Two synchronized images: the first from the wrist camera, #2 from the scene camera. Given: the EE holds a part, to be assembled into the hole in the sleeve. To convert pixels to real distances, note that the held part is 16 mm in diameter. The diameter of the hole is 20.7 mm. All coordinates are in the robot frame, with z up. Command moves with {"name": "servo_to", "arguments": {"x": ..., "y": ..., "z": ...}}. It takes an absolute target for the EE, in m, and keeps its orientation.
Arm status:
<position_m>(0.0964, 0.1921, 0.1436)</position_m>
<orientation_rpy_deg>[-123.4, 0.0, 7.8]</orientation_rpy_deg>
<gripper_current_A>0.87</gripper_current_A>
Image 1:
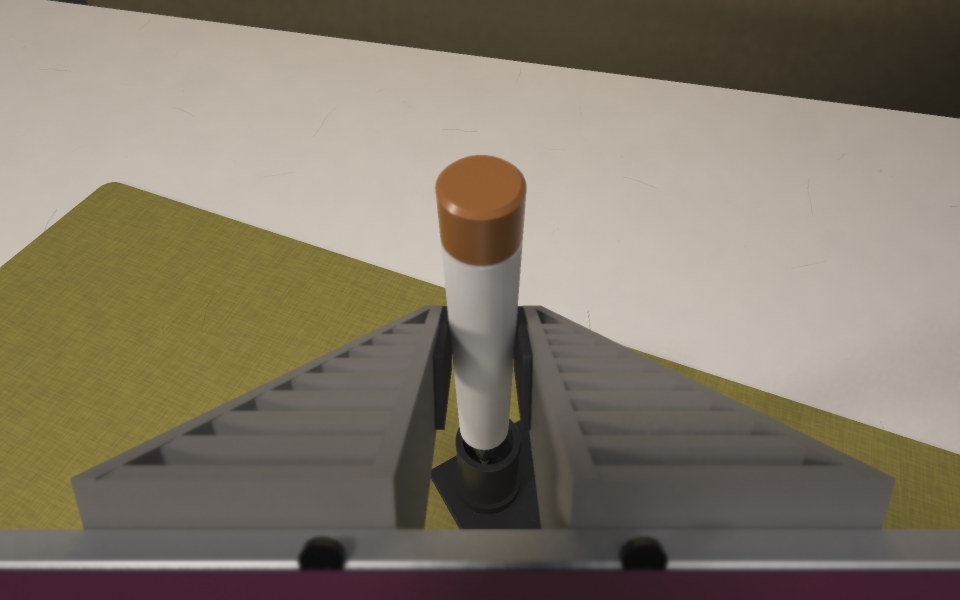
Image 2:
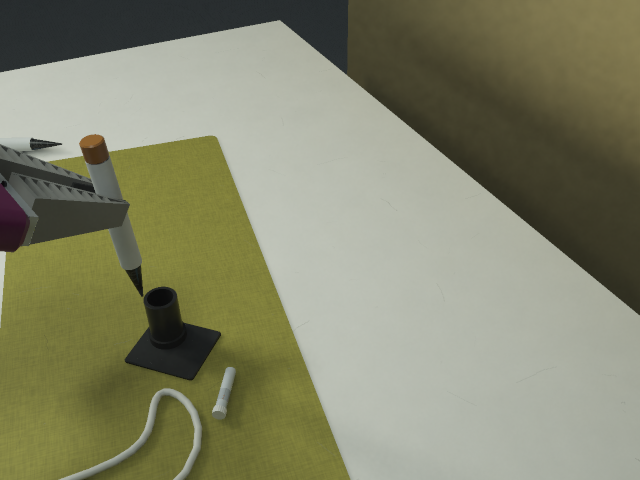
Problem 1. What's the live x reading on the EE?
0.0964 m
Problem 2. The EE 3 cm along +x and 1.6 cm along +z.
{"name": "servo_to", "arguments": {"x": 0.1264, "y": 0.1921, "z": 0.1596}}
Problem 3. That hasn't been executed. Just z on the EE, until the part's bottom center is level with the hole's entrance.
{"name": "servo_to", "arguments": {"x": 0.0964, "y": 0.1921, "z": 0.1349}}
